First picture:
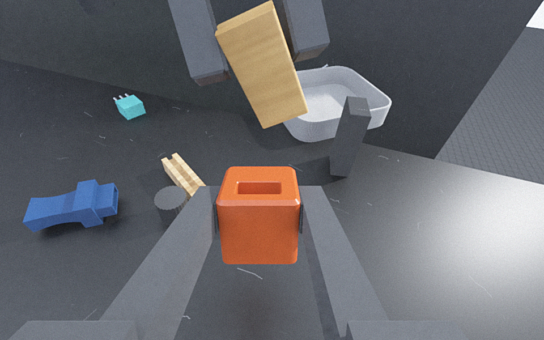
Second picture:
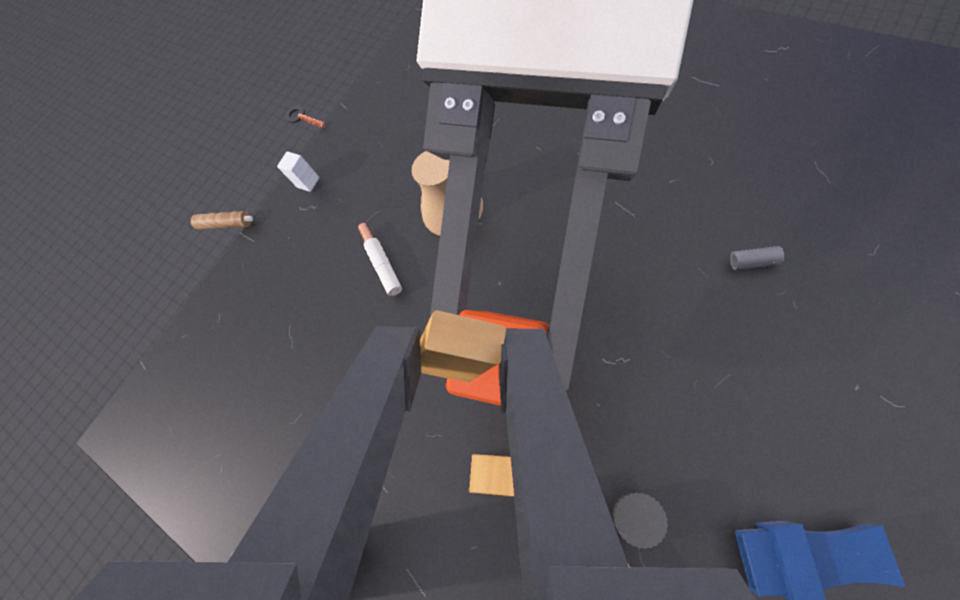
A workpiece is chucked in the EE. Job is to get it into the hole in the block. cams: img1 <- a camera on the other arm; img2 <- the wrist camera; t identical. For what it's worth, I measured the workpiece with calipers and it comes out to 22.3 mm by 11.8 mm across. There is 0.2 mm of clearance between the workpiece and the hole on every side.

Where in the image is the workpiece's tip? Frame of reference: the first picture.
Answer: (284, 113)

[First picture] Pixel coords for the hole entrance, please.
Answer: (258, 187)

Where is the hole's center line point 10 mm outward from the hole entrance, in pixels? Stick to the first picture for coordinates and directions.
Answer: (257, 170)

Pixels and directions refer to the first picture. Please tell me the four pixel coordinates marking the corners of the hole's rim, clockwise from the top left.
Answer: (237, 181), (280, 181), (281, 193), (234, 193)

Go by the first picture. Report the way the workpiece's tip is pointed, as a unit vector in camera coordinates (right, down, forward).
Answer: [0.36, 0.63, 0.69]

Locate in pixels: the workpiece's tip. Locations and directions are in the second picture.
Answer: (444, 361)

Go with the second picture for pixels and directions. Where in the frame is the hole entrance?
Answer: (497, 346)

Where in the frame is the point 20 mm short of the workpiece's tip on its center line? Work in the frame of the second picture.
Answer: (453, 352)

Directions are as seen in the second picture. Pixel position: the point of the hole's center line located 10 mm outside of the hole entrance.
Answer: (493, 348)

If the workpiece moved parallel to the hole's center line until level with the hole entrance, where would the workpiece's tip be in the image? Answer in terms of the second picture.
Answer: (467, 354)

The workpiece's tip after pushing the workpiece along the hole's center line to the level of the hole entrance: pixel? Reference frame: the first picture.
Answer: (282, 181)

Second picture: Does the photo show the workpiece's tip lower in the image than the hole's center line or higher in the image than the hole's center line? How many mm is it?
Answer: 3.6 mm lower

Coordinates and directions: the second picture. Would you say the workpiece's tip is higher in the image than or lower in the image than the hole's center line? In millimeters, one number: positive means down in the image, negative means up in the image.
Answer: 3.6

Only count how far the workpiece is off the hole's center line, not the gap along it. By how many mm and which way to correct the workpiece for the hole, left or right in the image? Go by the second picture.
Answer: 13.5 mm right

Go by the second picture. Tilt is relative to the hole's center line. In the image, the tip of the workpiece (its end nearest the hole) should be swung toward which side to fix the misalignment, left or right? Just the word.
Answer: right

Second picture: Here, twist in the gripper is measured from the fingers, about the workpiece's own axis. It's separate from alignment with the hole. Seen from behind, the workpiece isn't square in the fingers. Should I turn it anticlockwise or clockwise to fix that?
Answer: anticlockwise

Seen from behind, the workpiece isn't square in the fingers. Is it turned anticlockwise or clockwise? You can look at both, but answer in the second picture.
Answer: clockwise

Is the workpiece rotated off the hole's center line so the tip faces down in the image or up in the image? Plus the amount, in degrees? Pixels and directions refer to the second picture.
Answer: 15° down

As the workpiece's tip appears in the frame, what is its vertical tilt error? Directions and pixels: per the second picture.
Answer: Tip tilted down
